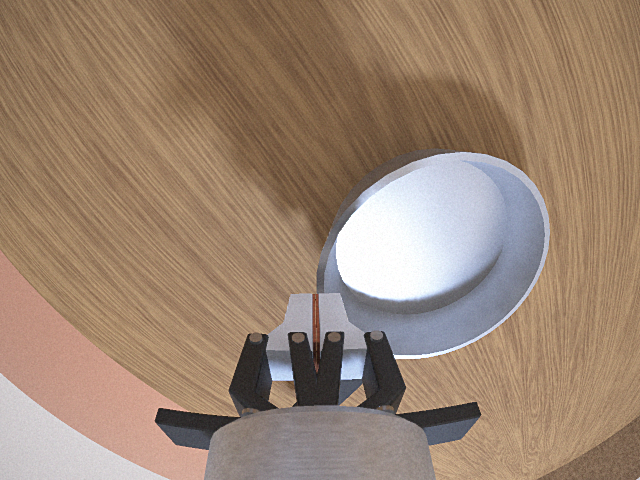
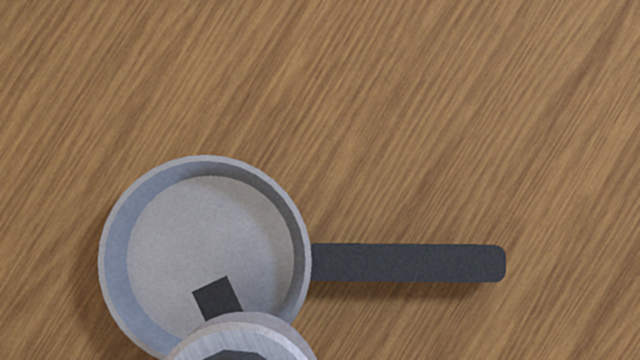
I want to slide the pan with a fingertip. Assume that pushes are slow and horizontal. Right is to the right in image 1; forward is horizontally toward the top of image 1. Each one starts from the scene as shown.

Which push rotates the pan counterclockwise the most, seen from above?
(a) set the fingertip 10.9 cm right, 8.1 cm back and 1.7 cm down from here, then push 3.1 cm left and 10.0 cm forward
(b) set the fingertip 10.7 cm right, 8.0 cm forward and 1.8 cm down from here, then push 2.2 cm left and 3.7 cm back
(a)

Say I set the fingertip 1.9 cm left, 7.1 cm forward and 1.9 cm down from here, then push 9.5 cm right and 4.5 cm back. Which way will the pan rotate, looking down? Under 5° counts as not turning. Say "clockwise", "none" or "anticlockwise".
clockwise

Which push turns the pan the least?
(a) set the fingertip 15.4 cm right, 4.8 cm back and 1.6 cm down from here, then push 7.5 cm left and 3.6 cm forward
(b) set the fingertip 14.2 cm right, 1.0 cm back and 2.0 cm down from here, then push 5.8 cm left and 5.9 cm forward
(a)
